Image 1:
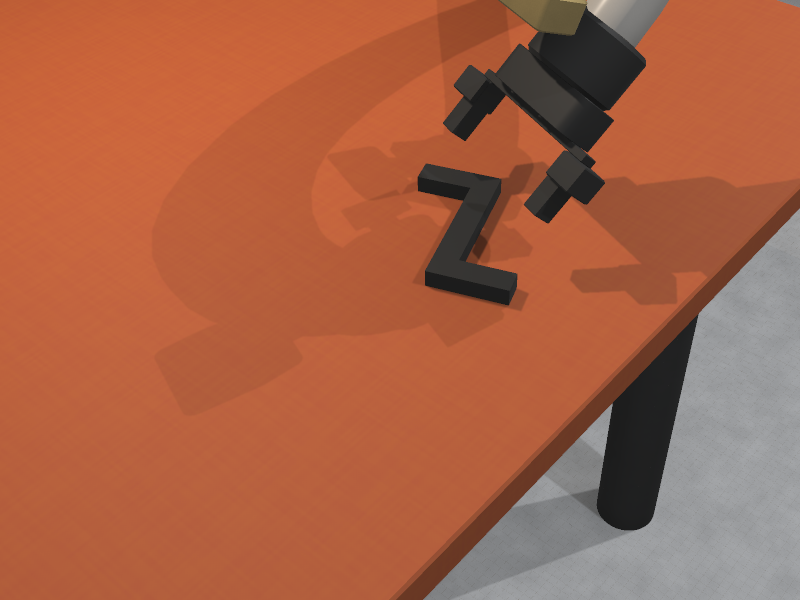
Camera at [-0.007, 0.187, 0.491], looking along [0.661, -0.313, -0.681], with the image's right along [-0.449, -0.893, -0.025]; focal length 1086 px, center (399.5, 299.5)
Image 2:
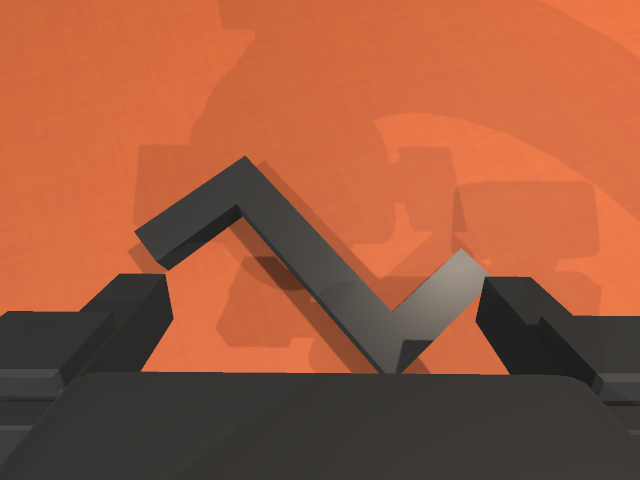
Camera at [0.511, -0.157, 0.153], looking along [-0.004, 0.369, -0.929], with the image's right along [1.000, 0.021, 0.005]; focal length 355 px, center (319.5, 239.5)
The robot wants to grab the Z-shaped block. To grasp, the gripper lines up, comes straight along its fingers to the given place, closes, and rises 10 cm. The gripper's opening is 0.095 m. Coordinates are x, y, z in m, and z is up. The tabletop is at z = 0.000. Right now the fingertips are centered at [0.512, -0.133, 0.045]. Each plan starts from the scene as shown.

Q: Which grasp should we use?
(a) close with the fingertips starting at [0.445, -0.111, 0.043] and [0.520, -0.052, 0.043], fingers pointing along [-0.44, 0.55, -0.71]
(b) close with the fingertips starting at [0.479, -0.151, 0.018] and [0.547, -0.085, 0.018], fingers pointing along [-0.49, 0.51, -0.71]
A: (b)

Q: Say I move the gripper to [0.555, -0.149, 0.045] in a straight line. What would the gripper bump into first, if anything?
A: Nothing

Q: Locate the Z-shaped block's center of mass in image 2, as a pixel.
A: [310, 259]

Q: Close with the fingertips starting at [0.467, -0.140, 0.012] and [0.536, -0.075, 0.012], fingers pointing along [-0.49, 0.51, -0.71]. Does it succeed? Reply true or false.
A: true

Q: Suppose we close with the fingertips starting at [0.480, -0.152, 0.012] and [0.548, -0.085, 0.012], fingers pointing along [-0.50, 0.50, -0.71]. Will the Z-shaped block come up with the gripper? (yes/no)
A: yes

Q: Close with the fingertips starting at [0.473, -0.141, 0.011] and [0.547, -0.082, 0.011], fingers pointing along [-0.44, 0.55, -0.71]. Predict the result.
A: It's held firmly, and lifts cleanly.

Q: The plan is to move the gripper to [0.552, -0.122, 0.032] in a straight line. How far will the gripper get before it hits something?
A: All the way

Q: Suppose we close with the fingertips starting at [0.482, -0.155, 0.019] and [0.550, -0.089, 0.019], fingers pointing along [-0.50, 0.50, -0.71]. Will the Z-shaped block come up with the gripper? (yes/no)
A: no

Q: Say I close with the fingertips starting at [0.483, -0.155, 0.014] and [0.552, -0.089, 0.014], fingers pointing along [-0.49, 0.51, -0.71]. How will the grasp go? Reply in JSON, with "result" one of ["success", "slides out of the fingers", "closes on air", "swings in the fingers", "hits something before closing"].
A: {"result": "success"}

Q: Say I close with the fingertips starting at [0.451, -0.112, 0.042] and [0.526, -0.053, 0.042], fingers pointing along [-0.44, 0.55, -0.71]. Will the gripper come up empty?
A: Yes.

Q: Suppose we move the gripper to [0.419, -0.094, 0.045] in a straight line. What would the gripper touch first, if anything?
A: Nothing

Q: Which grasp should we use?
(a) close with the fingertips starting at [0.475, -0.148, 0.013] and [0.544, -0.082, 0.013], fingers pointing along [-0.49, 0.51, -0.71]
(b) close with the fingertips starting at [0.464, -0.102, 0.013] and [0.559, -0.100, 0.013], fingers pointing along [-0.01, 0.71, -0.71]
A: (a)
